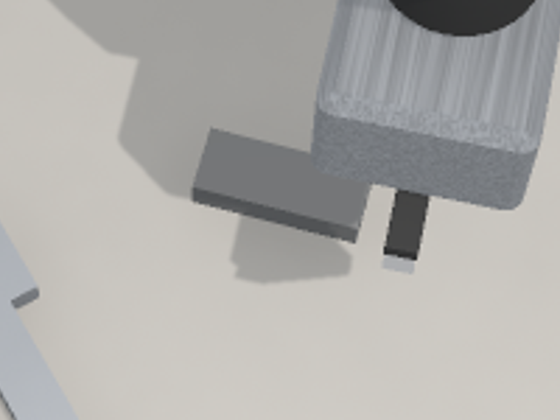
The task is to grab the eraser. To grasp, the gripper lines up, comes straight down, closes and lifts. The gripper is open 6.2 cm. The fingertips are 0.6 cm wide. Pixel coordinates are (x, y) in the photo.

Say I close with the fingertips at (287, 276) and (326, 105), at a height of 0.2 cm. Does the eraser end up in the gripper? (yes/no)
yes
